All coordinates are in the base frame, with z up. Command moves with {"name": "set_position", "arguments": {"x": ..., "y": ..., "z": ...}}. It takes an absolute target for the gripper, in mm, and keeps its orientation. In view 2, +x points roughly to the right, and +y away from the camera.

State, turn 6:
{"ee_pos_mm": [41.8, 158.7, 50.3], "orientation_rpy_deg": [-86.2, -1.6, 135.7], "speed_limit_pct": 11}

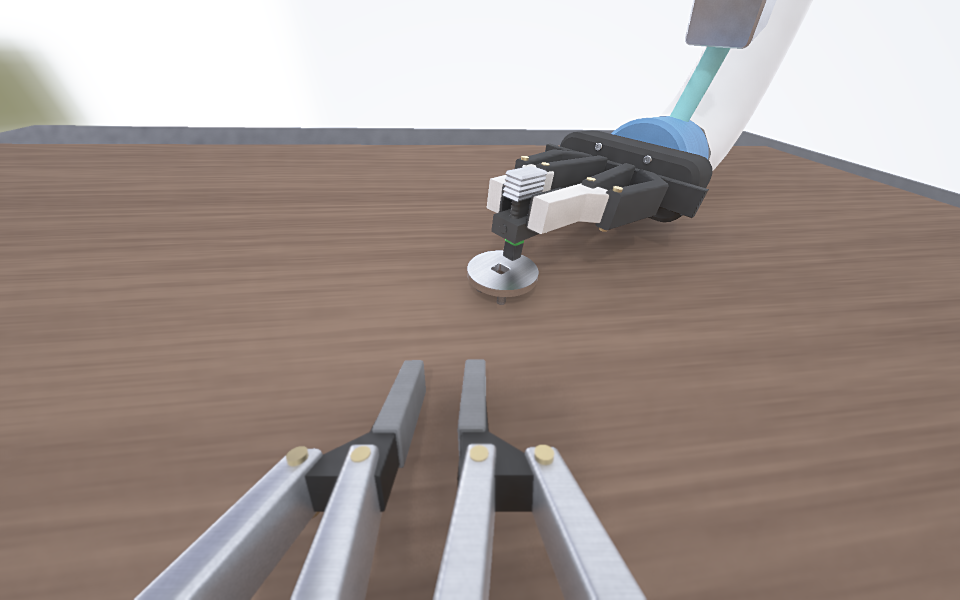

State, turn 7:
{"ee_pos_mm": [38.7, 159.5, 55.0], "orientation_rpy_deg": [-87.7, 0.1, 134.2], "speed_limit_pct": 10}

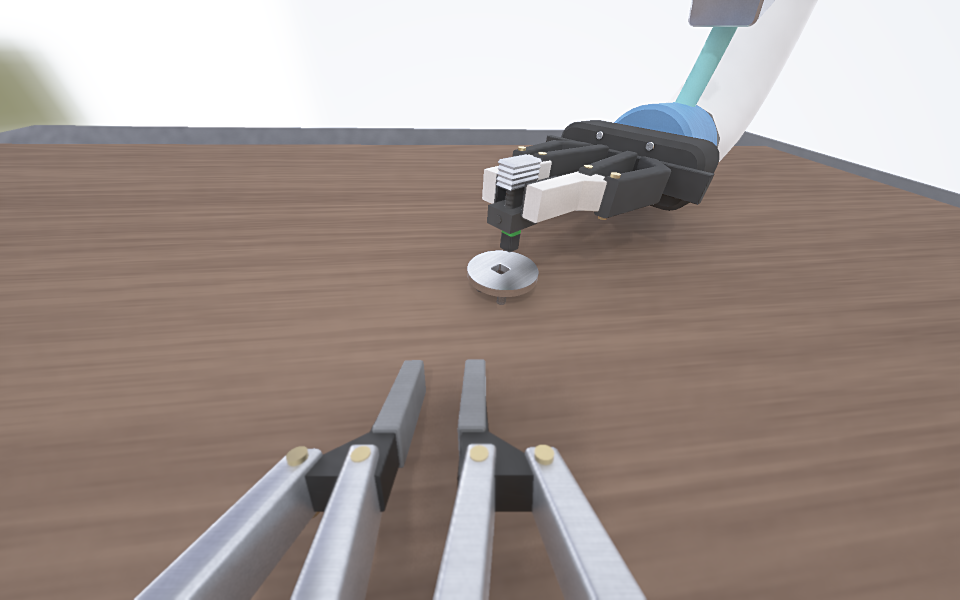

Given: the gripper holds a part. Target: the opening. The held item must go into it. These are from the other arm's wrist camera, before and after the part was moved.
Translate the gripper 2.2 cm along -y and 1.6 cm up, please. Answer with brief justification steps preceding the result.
Now at [38.7, 159.5, 55.0]
Move by [0.0, -22.0, 16.0]
x: 38.7 + 0.0 = 38.7
y: 159.5 - 22.0 = 137.5
z: 55.0 + 16.0 = 71.0
Final answer: {"name": "set_position", "arguments": {"x": 38.7, "y": 137.5, "z": 71.0}}
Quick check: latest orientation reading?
[-87.7, 0.1, 134.2]
